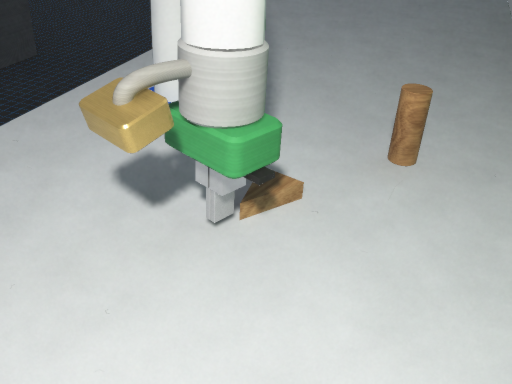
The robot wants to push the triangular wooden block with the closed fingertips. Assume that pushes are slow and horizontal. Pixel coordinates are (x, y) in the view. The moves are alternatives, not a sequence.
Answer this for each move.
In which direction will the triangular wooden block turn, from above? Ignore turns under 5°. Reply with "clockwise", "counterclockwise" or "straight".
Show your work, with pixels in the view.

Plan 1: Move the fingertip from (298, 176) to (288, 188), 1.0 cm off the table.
Center of mass: (268, 191)
Looking along the push, its line passes 1.5 cm left of the center of mass.
Pushing on the left turns it clockwise.
Answer: clockwise

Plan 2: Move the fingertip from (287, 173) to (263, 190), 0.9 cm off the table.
Center of mass: (268, 191)
Looking along the push, its line passes 0.5 cm right of the center of mass.
Pushing on the right turns it counterclockwise.
Answer: counterclockwise
